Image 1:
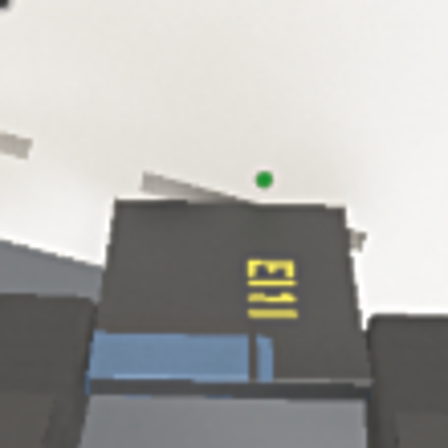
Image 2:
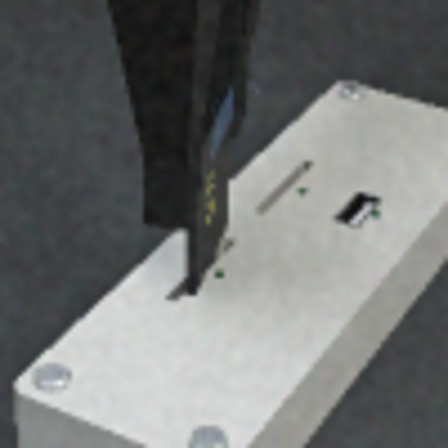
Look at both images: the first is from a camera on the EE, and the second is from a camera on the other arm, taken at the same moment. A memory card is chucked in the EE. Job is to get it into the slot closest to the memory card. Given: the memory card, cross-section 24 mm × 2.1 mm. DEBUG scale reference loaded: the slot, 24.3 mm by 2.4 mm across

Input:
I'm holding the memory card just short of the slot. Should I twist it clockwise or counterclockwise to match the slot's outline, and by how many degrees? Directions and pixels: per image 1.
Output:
Clockwise, 14 degrees.
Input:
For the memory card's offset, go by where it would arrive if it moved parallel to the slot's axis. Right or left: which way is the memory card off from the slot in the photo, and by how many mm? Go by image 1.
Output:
Left, 2.5 mm
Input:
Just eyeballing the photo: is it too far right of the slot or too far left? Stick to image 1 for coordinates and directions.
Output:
It's too far left.
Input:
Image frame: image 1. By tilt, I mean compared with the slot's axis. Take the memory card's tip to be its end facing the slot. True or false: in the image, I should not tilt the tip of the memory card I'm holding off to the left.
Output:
True
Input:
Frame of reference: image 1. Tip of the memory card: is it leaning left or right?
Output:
Left.
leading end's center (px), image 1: [229, 210]
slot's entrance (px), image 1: [253, 212]
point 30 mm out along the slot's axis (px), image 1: [244, 374]
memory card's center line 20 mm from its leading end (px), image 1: [229, 313]
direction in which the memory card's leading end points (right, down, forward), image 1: [-0.02, -0.31, 0.95]
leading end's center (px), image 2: [207, 259]
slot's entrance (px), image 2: [201, 269]
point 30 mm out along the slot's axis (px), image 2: [207, 134]
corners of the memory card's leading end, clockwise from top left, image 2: [217, 224], [227, 226], [196, 297], [185, 295]
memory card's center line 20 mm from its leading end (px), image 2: [209, 173]
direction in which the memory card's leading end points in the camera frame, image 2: [0.00, 0.81, 0.58]
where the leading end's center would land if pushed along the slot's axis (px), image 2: [207, 262]
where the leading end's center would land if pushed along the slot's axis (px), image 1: [229, 207]
